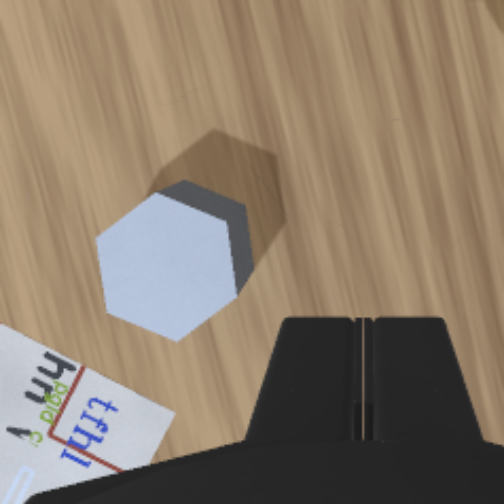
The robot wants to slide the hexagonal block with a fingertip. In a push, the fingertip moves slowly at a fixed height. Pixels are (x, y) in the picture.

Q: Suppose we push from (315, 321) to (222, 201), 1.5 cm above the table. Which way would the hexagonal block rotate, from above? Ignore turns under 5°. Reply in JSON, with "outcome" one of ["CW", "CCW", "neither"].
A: {"outcome": "CCW"}
